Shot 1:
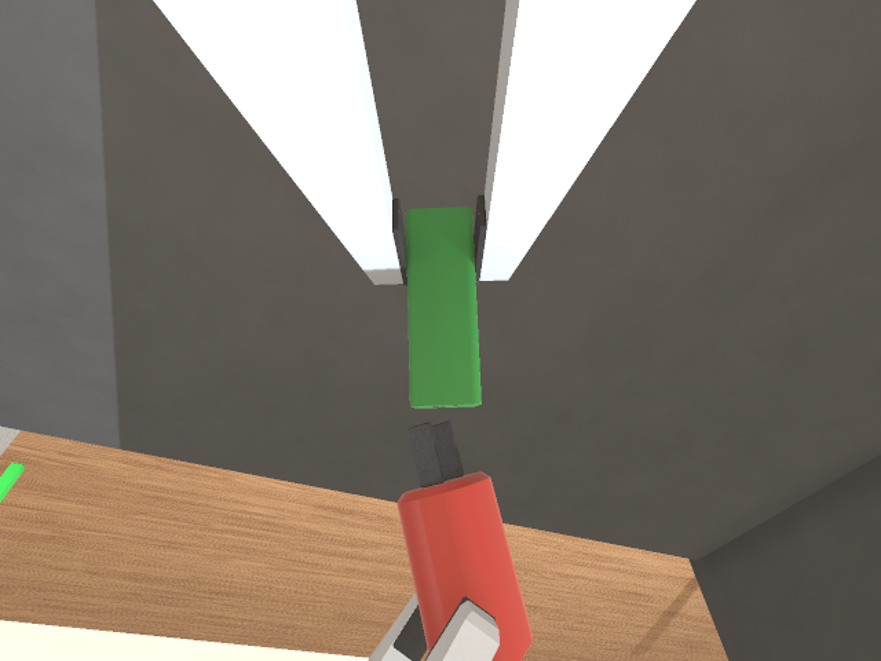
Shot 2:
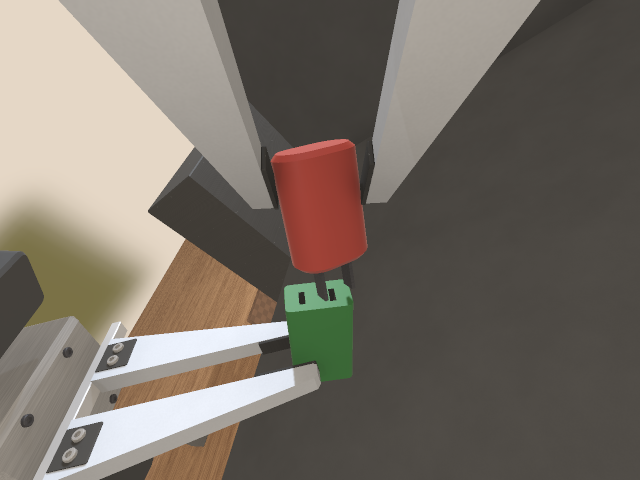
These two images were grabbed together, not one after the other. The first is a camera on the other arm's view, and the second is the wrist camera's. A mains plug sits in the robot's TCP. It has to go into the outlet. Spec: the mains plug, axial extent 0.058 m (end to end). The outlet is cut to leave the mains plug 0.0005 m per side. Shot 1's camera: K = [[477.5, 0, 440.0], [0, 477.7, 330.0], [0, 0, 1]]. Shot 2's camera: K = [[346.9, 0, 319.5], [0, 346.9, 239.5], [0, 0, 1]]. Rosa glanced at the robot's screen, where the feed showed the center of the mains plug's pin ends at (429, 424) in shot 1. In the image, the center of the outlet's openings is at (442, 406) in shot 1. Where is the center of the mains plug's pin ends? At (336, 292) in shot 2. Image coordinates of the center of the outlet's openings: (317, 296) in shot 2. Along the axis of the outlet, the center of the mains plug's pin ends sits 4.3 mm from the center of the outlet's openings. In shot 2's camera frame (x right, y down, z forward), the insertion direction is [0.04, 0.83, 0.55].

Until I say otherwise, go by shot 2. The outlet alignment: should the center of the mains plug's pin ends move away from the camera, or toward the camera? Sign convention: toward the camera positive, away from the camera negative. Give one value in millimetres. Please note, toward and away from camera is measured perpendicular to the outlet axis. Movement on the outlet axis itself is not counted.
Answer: -3
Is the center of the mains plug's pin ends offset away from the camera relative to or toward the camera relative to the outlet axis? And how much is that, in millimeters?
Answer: Toward, 3 mm
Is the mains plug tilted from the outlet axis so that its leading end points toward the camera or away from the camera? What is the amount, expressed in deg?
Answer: Toward, 12 degrees
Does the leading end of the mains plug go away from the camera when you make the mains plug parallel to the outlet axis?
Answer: Yes
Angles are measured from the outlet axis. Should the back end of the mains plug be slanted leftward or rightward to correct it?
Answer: It should be slanted rightward.
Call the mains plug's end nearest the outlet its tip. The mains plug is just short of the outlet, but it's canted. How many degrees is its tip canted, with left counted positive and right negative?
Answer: -7°
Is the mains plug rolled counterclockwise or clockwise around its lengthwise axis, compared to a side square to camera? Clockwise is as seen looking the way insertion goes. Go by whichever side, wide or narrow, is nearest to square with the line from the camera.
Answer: Counterclockwise
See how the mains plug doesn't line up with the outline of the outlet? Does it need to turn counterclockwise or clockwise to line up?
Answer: clockwise
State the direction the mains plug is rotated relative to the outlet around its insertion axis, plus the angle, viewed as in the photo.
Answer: counterclockwise, 24°
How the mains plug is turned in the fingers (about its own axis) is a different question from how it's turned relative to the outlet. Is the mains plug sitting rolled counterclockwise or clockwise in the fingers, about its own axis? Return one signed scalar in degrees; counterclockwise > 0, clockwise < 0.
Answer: 29
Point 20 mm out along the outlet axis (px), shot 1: (445, 488)
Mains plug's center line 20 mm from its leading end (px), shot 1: (448, 500)
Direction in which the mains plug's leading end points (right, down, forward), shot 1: [-0.24, -0.93, 0.27]
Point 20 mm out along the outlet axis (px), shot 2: (314, 257)
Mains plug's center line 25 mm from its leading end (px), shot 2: (327, 235)
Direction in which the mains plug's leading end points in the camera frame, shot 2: [0.16, 0.91, 0.37]
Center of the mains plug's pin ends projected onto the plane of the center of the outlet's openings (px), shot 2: (336, 300)
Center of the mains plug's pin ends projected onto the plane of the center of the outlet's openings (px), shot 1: (429, 407)
